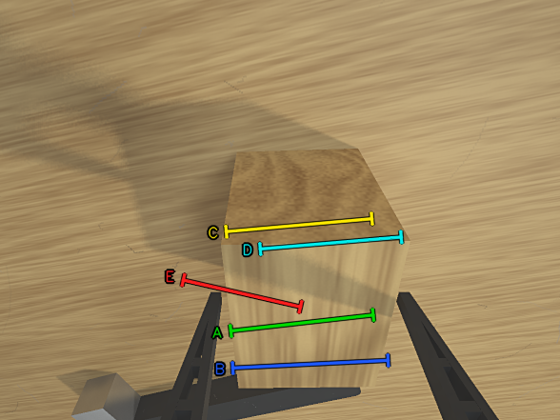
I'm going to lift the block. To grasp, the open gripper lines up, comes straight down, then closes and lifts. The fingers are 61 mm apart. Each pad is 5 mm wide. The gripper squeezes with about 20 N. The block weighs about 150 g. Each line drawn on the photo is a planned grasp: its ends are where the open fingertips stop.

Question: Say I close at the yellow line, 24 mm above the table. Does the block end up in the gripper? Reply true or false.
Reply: true
